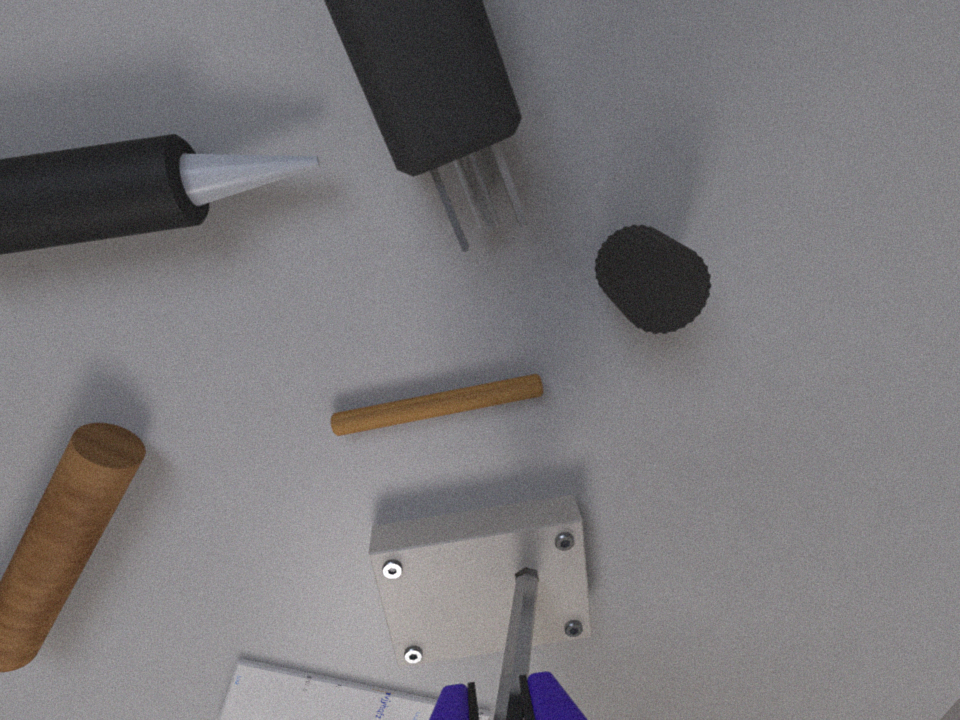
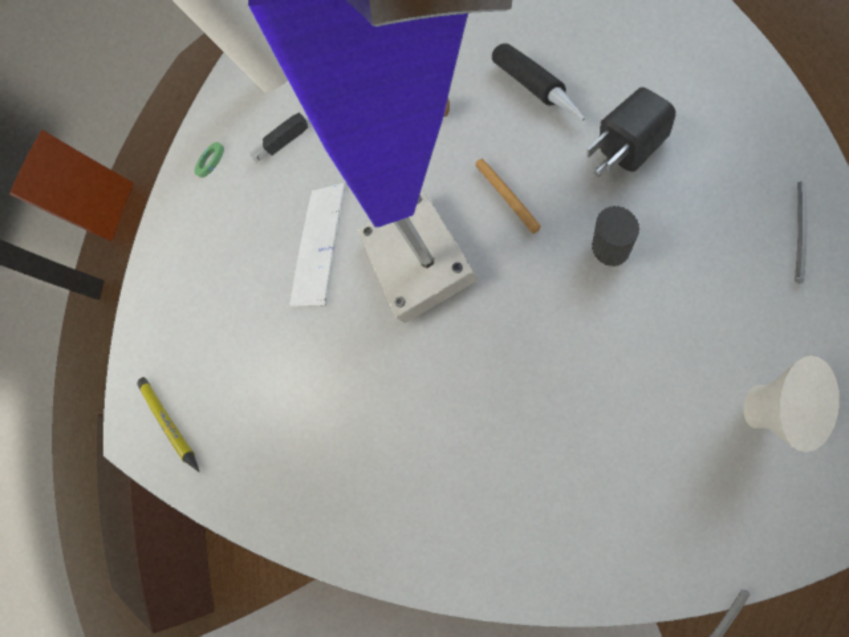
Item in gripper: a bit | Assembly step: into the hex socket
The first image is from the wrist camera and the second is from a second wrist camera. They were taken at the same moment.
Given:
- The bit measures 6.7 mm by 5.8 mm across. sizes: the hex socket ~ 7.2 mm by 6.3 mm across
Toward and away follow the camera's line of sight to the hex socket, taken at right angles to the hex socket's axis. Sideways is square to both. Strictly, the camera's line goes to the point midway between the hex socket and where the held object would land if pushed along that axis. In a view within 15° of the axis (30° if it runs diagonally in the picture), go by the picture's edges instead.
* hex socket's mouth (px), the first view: (526, 577)
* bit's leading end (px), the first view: (527, 582)
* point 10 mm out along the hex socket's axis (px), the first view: (532, 604)
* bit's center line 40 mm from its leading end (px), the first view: (510, 708)
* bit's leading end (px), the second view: (426, 260)
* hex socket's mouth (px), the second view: (427, 261)
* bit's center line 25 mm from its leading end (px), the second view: (405, 226)
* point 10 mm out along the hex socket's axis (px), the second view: (420, 253)
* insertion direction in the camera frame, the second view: [0.34, 0.24, 0.91]
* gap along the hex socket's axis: 2 mm
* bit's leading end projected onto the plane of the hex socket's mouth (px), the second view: (427, 261)
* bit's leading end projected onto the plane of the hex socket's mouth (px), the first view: (526, 577)

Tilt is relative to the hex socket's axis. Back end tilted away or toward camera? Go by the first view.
toward

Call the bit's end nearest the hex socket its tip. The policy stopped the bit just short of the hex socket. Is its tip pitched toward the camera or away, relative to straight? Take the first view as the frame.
Its tip is pitched away from the camera.

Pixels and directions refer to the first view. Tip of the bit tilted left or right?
Right

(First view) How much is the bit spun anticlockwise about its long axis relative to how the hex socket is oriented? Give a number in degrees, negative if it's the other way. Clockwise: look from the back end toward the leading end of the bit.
-2

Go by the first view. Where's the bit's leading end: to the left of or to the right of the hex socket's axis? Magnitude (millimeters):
0 mm
